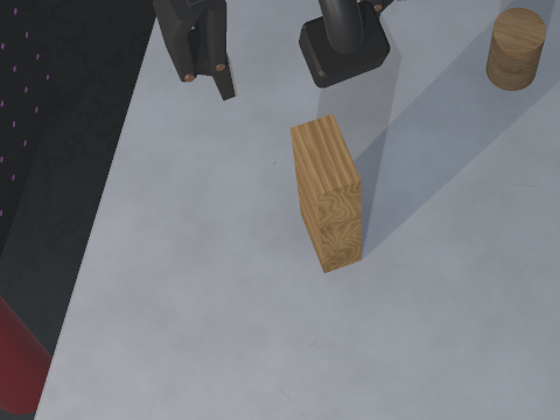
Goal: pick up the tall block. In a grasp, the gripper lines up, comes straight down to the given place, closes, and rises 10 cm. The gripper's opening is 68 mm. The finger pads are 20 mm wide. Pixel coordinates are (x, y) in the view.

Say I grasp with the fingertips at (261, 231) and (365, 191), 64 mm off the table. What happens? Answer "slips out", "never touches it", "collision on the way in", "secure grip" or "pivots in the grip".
secure grip
